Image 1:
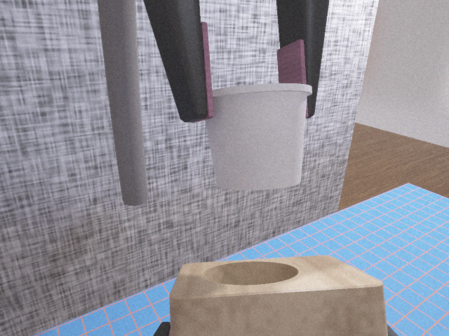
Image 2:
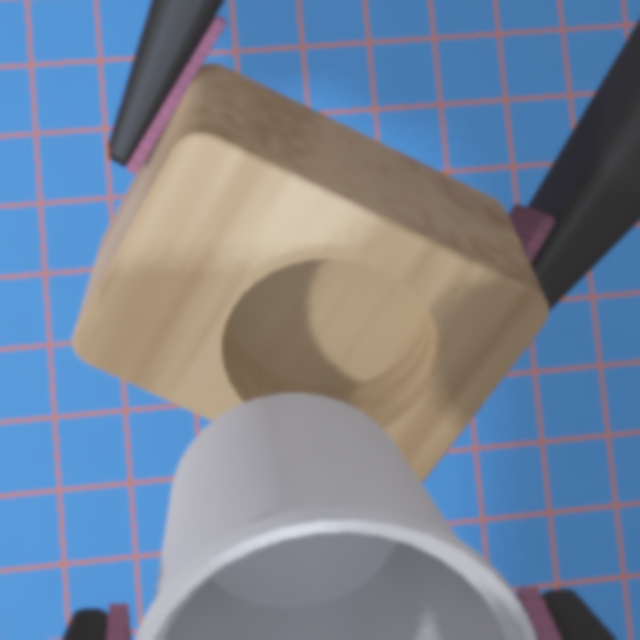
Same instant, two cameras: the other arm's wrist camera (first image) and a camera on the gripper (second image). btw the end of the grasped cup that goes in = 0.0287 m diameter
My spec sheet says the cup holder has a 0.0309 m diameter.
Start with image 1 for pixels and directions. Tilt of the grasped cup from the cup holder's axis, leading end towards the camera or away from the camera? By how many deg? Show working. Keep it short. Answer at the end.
Leading end at (258, 182)
30 mm back along its center line: (253, 94)
If it were straight, that would be at (252, 98)
The difference has a component of 5.3 px towards the camera
At about 0.89 px/mm, that's 5.3 / 0.89 = 6.0 mm
Its rear end leans asin(6.0 / 30) = 12° that way, so its leading end points away from the camera
So: away, 12°
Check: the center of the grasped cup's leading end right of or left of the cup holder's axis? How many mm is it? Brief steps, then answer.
Leading end at (258, 182), cup holder at (250, 271)
Gap along the axis ≈ 29.0 mm
Pushed straight in, it lands at (263, 268)
Its miss has a component of 13.3 px right
Scale that way ≈ 3.03 px/mm
Offset = 13.3 / 3.03 = 4.4 mm
So: right, 4.4 mm
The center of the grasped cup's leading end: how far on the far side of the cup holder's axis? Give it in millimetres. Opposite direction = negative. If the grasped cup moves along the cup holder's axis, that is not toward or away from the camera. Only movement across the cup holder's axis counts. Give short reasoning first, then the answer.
Image 1: leading end at (258, 182), cup holder at (250, 271)
Image 2: leading end at (291, 503), cup holder at (328, 352)
Let g be the gap along the axis, d the offset away from image 1's camera, and s the offset to the right in image 1
s ≈ 4.4 mm
In image 1 it looks 29.1 mm out along the axis: 0.97 g + 0.23 d = 29.1
In image 2 it looks -6.0 mm across the axis (right is positive): -0.65 d - 0.76 s = -6.0
Solving: g = 29.0 mm, d = 4.1 mm
So: 4.1
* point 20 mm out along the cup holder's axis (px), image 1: (246, 209)
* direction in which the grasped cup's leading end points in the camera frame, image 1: [0.06, 0.99, 0.11]
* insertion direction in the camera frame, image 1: [0.05, 0.99, -0.09]
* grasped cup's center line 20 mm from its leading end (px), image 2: (317, 624)
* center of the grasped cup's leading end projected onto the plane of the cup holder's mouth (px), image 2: (287, 355)
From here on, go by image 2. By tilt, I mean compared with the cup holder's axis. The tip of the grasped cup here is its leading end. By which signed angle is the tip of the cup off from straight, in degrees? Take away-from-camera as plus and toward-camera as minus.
+9°
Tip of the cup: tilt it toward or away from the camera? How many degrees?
Toward, 9°
